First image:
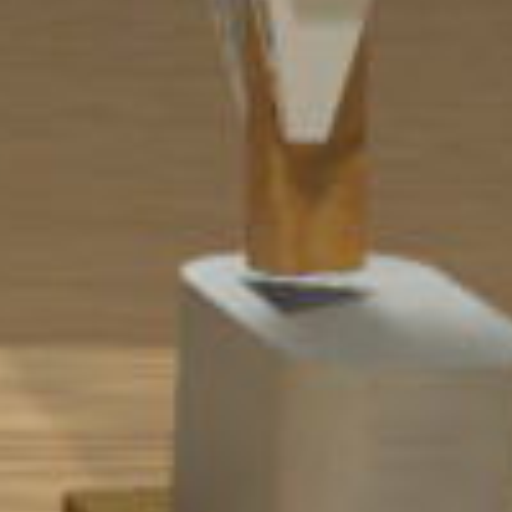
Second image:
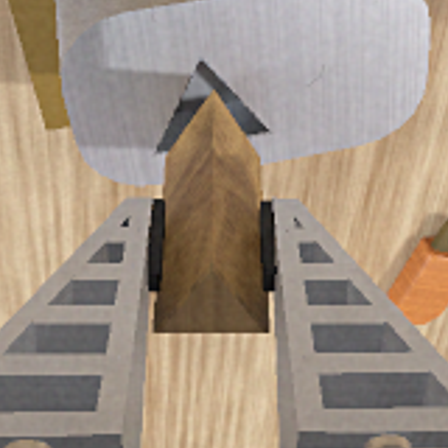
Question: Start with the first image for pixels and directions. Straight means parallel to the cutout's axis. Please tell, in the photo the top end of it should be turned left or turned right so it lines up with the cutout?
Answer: right
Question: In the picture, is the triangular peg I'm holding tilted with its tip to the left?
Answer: No
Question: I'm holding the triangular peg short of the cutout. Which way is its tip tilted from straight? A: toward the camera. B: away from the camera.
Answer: A
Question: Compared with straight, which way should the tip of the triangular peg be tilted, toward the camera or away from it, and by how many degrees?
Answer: Away from the camera, 9°
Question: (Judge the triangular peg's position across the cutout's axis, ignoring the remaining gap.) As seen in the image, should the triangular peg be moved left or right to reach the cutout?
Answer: Right
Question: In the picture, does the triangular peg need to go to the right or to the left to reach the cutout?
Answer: It needs to go to the right.
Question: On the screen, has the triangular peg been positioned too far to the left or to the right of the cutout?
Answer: It has been positioned too far to the left.
